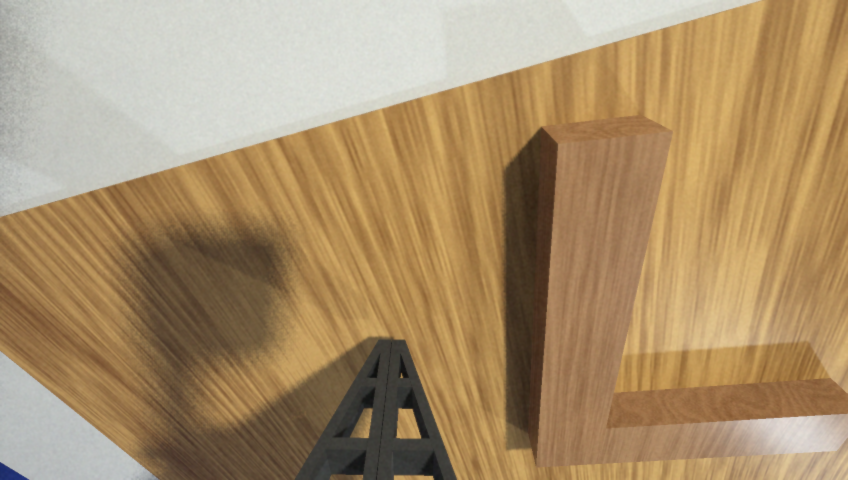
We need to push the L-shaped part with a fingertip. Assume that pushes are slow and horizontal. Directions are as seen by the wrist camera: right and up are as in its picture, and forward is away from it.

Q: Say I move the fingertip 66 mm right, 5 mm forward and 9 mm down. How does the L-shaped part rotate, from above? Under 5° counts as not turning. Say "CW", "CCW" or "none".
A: none

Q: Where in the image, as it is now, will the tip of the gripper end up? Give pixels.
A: [585, 370]

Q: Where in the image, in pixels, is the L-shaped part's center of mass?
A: [636, 372]

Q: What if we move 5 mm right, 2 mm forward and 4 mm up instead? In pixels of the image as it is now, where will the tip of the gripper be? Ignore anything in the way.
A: [407, 334]
